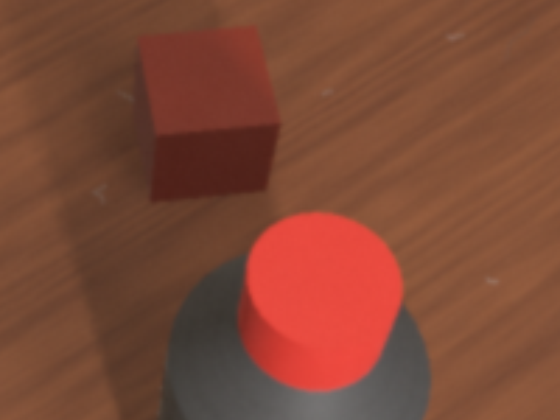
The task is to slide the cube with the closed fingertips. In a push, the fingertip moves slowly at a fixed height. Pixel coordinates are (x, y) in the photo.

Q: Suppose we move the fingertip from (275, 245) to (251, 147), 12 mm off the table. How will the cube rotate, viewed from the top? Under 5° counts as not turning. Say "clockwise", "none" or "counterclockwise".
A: counterclockwise
